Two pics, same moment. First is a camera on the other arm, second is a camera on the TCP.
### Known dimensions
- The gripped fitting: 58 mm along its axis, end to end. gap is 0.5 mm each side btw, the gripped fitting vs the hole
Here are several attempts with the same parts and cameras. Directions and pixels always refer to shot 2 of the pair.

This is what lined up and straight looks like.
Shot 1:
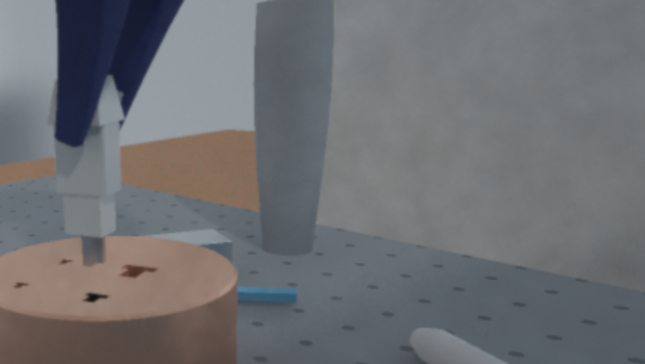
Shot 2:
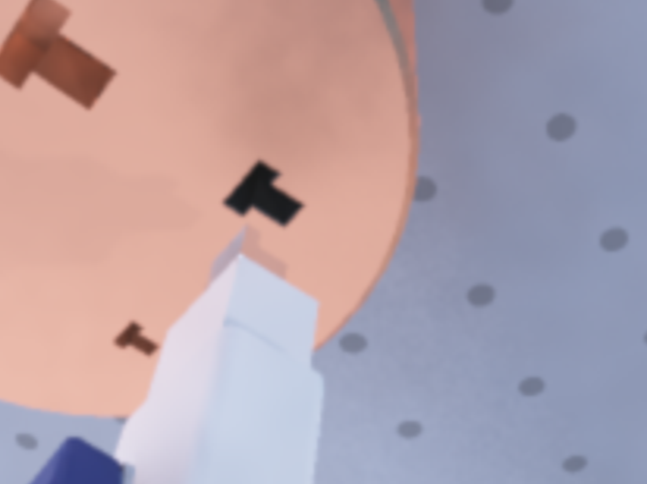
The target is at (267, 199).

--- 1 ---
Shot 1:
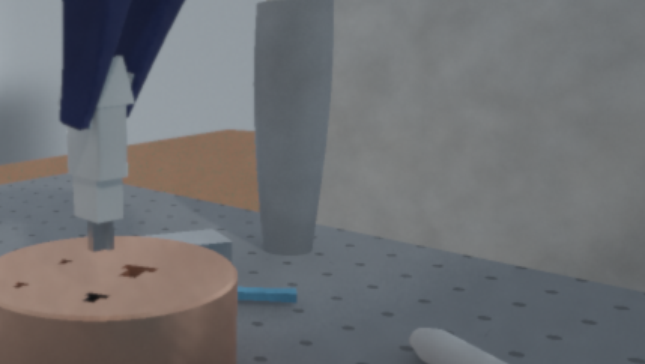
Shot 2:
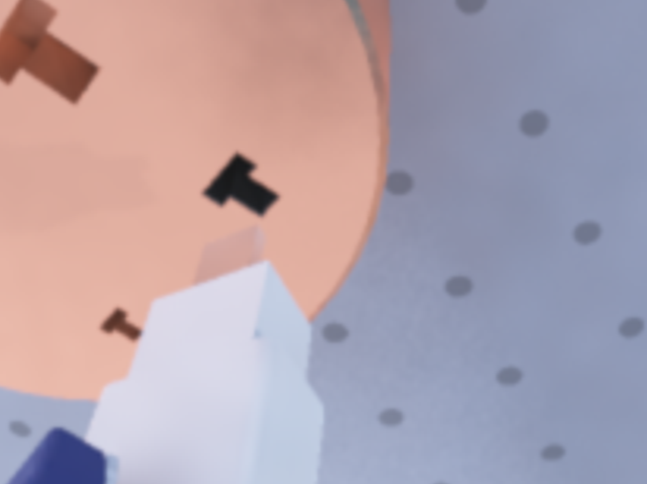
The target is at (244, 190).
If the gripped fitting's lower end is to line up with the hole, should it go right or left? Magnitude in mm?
left, 2 mm
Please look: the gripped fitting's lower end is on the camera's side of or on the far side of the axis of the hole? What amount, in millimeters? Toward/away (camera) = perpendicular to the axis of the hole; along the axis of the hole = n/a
camera's side, 3 mm
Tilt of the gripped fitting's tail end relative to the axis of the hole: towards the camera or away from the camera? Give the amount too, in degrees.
towards, 0.7°
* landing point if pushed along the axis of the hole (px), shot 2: (264, 175)

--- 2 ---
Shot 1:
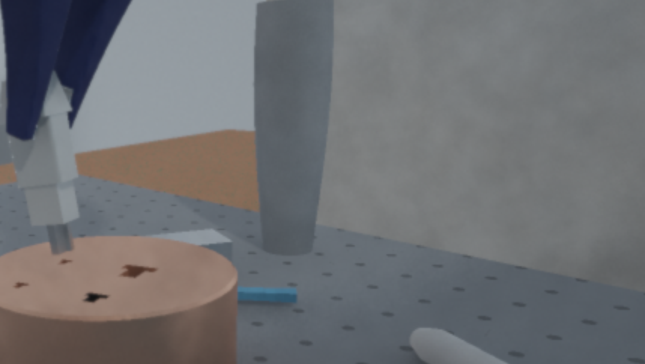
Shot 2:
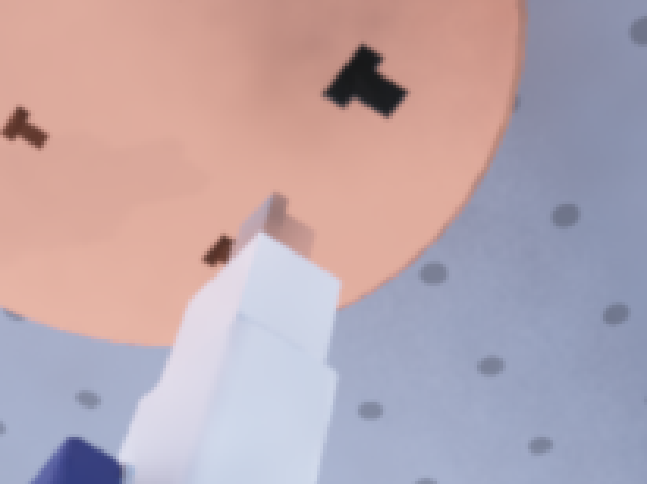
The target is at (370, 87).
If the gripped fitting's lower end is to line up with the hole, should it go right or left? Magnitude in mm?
right, 8 mm
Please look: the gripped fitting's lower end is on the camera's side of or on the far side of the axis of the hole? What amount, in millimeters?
far side, 10 mm
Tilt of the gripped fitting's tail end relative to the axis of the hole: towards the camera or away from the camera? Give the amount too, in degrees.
away, 7.5°
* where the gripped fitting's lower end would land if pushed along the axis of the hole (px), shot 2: (294, 158)

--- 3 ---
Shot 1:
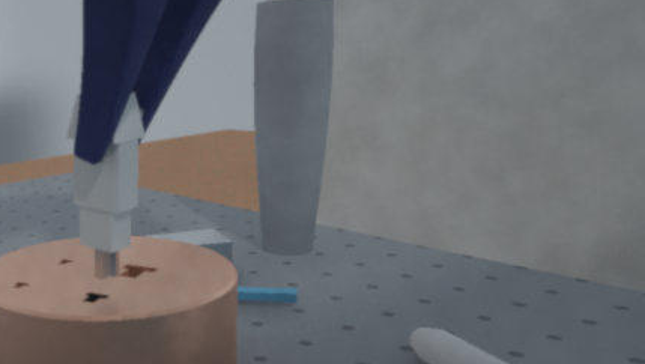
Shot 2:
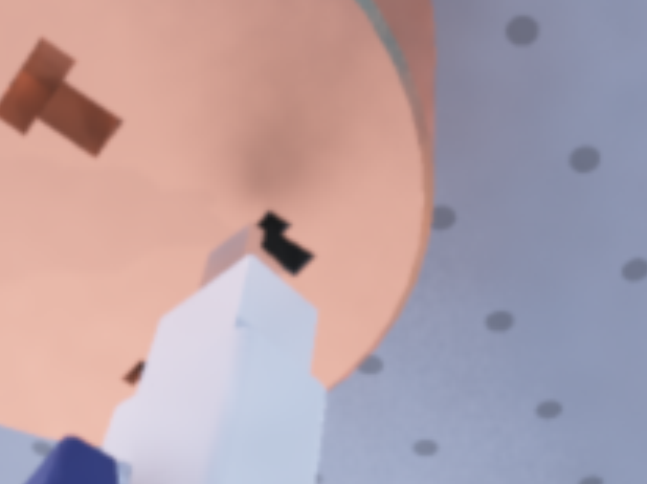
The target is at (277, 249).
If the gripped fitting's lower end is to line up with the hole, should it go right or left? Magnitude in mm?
right, 3 mm
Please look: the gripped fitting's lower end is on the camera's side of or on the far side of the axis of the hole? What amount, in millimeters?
camera's side, 4 mm
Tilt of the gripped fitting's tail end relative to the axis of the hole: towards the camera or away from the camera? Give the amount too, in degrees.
towards, 2.6°
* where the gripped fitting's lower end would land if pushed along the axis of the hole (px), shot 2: (261, 219)
